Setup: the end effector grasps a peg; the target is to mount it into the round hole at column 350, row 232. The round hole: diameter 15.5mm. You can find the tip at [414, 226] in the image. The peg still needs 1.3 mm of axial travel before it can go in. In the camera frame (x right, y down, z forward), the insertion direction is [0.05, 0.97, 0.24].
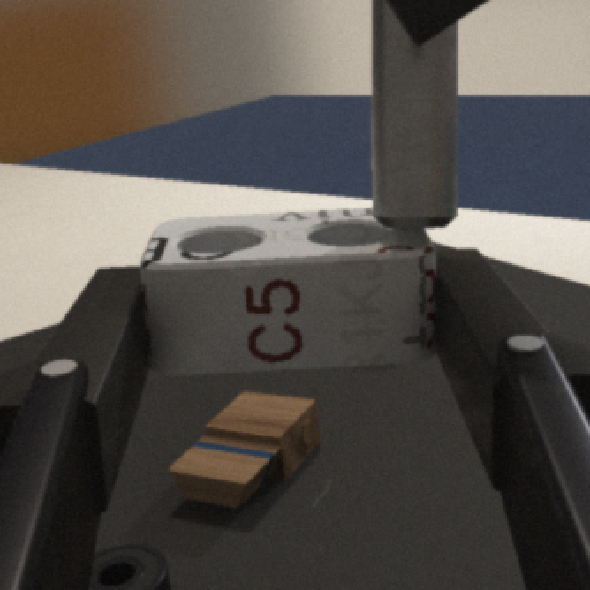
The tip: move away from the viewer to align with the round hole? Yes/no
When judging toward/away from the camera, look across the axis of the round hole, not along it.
Yes

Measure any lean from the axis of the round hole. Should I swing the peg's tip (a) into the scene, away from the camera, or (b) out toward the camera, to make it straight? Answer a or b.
a

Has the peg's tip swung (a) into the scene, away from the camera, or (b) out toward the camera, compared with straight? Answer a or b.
b

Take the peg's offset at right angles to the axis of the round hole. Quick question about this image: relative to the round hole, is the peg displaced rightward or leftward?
It's displaced rightward.

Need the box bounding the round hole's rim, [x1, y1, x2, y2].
[307, 220, 393, 244]

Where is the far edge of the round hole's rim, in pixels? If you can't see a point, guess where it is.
[351, 220]

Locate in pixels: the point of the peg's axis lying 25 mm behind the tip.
[414, 84]

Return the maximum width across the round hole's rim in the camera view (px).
86 px

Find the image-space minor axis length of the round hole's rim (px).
24 px

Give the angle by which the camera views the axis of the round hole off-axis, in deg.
74°

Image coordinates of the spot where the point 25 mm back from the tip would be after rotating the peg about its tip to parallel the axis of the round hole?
[412, 84]

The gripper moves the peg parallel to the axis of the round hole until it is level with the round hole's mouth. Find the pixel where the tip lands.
[415, 233]
